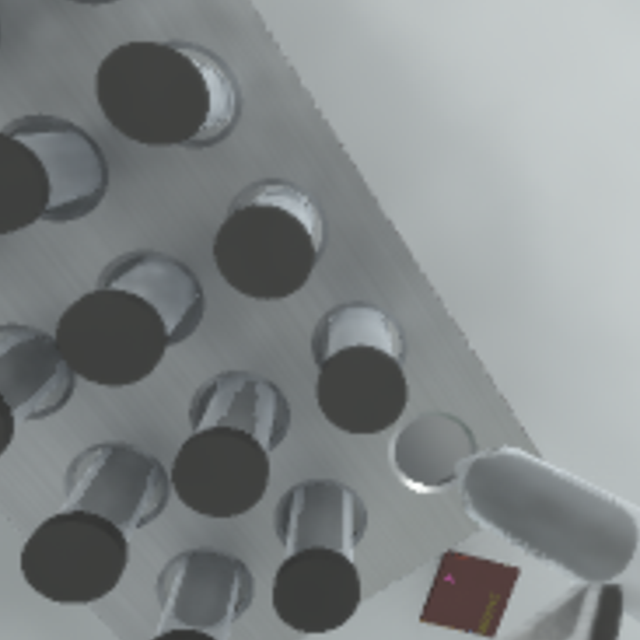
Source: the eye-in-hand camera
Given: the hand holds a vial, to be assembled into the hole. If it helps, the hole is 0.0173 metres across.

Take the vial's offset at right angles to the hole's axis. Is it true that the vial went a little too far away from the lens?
No
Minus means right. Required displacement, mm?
5.0 mm
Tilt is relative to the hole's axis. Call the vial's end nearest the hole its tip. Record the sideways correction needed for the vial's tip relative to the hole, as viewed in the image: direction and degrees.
Right, 21°
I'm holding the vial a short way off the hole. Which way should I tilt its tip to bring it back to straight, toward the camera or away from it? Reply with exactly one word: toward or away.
away
